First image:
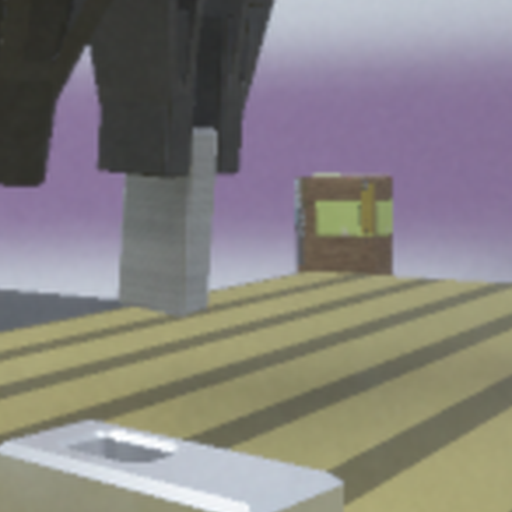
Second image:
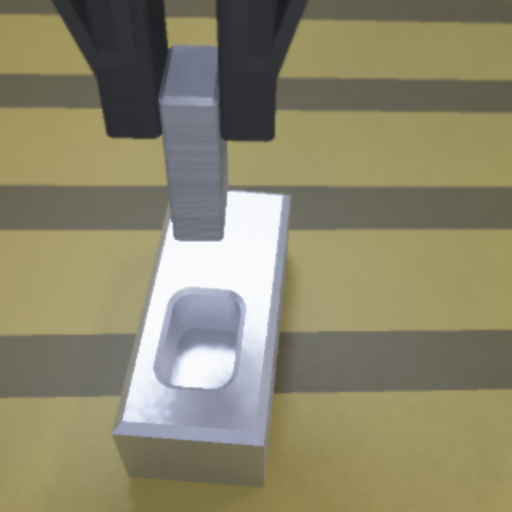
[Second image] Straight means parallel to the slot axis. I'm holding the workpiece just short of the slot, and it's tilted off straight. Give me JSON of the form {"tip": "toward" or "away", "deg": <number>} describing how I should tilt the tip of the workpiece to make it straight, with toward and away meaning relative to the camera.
{"tip": "away", "deg": 5.0}
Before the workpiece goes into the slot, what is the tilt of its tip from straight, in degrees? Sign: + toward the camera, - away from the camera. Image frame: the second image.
+5.0°
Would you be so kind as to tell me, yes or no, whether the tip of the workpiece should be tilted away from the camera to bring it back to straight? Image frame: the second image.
Yes
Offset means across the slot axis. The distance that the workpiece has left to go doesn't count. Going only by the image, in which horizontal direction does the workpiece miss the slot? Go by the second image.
Rightward
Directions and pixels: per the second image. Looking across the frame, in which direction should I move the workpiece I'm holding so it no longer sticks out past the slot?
To the left.
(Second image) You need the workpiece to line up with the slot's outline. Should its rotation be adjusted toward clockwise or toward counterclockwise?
It should be adjusted toward clockwise.
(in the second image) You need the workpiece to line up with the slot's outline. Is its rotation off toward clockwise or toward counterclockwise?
It's off toward counterclockwise.
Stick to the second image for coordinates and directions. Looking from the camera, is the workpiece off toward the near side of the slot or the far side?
Far side
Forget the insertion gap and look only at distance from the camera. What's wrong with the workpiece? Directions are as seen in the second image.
Too far from the camera.
